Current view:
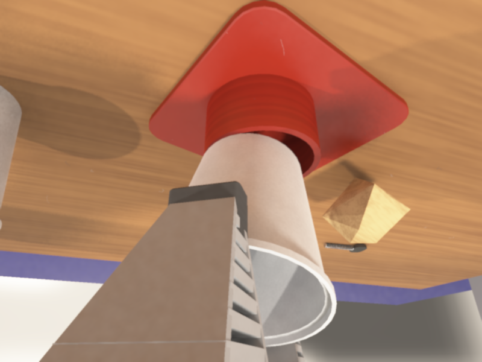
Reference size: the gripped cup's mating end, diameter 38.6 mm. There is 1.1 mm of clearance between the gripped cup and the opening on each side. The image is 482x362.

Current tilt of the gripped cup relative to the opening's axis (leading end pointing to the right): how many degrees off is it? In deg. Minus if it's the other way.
5
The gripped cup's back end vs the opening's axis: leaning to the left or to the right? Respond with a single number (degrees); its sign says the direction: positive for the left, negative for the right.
5
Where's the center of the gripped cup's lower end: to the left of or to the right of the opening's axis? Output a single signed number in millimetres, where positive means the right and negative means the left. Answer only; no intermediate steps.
-4.7
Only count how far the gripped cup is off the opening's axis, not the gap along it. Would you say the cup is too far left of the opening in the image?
Yes
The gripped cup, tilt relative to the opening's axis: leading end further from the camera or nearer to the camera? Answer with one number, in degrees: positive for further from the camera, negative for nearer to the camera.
20
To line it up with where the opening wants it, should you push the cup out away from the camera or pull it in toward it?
Push out
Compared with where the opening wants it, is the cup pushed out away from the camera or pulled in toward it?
Pulled in
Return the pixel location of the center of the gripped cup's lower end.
[250, 175]
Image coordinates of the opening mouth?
[261, 161]
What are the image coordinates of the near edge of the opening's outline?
[262, 130]
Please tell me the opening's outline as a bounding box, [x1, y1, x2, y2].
[210, 130, 314, 185]
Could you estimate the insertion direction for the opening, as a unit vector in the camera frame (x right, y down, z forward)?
[0.00, -0.88, 0.48]
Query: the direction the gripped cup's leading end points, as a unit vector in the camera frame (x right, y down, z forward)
[0.10, -0.66, 0.74]
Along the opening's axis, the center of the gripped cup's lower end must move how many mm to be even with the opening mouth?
6.9 mm
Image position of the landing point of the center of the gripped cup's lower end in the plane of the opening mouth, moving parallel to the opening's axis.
[249, 160]
